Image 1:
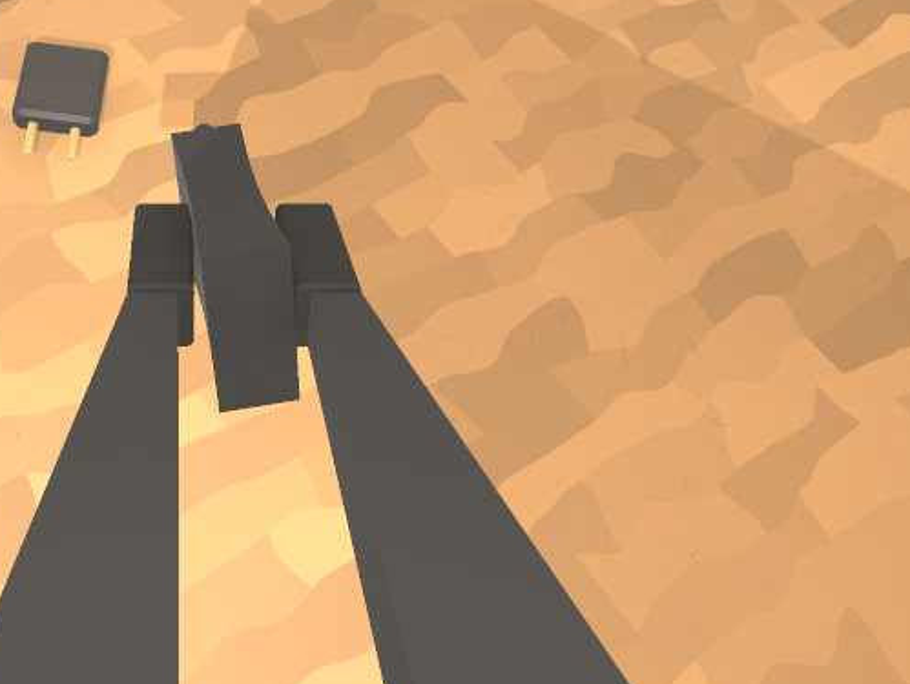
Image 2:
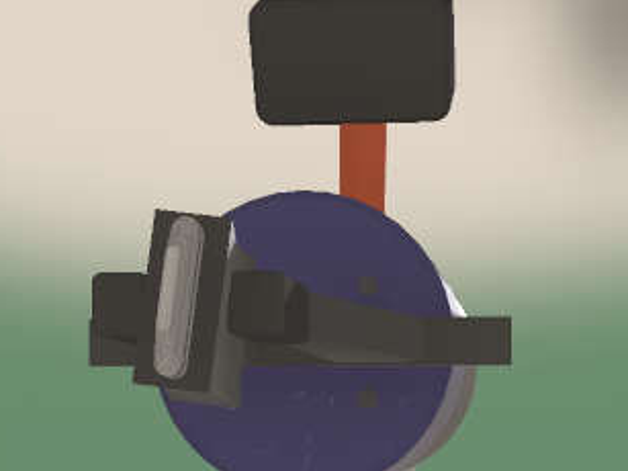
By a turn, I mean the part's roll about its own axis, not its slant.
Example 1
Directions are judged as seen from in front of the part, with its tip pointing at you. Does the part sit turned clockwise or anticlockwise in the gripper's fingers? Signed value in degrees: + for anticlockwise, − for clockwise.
-6.8
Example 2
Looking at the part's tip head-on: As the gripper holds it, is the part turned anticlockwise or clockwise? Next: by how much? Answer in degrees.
6.8° clockwise
